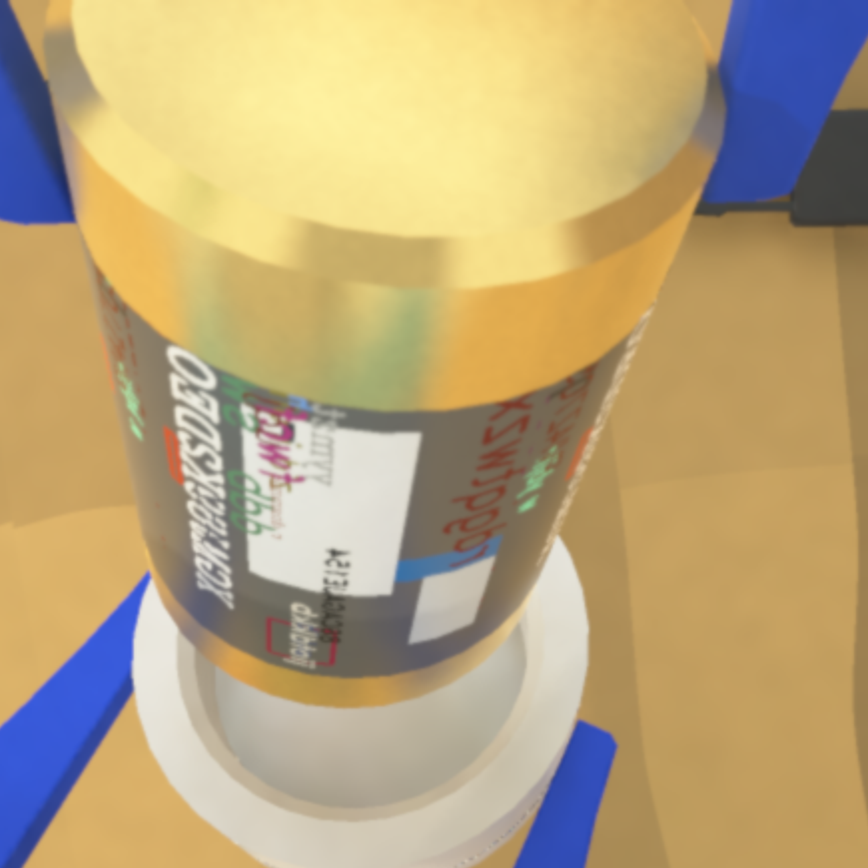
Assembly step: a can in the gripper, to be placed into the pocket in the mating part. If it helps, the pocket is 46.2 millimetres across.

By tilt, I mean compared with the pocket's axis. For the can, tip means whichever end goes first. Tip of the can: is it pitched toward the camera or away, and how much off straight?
Toward, 3°

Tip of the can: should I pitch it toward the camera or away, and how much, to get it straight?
Away, 3°

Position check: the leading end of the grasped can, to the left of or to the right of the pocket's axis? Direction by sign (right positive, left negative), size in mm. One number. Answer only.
2.2

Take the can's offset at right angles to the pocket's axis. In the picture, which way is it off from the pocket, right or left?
right

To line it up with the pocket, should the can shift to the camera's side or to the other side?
the camera's side

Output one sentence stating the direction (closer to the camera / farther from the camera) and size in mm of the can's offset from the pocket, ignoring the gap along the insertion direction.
The can is 2.6 mm farther from the camera.

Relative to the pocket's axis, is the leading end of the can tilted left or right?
Left

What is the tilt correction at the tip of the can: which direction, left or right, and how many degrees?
Right, 11°
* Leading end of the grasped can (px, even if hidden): (347, 530)
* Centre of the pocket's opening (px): (359, 631)
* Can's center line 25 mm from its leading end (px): (361, 398)
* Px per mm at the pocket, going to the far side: 6.9
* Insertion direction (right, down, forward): [0.04, 0.47, 0.88]
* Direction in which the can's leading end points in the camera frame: [-0.13, 0.55, 0.82]
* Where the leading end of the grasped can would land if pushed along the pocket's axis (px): (370, 609)
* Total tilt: 11°
